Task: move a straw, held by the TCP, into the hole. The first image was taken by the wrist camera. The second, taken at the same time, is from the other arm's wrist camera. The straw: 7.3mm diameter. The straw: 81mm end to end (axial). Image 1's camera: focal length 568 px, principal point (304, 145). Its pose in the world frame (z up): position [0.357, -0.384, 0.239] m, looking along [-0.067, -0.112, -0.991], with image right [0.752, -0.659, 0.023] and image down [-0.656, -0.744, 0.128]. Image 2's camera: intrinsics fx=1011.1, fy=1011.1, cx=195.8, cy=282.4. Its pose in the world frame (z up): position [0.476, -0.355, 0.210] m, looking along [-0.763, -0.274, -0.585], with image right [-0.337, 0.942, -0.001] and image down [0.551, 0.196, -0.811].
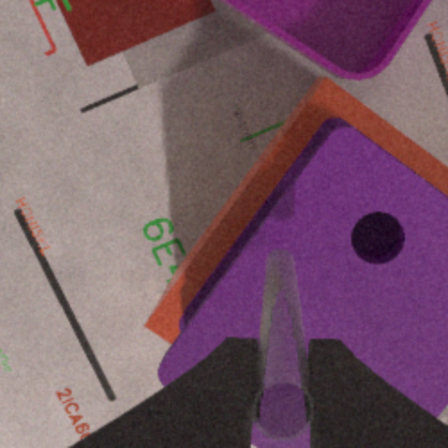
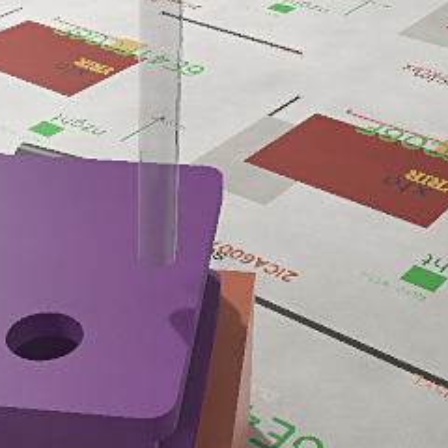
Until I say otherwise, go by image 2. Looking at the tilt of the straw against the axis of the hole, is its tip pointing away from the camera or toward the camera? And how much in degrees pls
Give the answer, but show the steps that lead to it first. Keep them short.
If it were straight, the straw would be seen about 56° from end-on
It's seen about 49° from end-on
Its rear end leans 56 - 49 = 7° toward the camera, so its tip points away from the camera
Final answer: away, 7°
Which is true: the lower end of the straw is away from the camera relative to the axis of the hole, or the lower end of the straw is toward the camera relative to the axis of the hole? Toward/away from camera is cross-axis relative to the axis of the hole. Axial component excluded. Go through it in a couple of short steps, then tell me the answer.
Image 2: tip at (157, 255), hole at (44, 335)
Image 1: tip at (280, 262), hole at (377, 238)
Let g be the gap along the axis, d the offset away from image 2's camera, and s the offset to the right in image 2
s ≈ 22.8 mm
In image 2 it looks 13.2 mm out along the axis: 0.79 g + 0.62 d - 0.05 s = 13.2
In image 1 it looks -25.3 mm across the axis (right is positive): -0.77 d - 0.64 s = -25.3
Solving: g = 7.2 mm, d = 13.9 mm
Final answer: away
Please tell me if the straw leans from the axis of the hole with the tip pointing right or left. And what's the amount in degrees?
left, 1°
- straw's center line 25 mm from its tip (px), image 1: (280, 287)
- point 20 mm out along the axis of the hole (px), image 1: (390, 262)
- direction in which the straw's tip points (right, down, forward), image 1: [-0.05, -0.01, 1.00]
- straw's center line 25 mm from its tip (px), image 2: (158, 152)
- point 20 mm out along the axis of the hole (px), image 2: (34, 248)
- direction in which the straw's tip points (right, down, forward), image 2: [-0.04, 0.74, 0.68]
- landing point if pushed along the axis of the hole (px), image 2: (158, 284)
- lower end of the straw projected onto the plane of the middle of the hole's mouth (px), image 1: (280, 253)
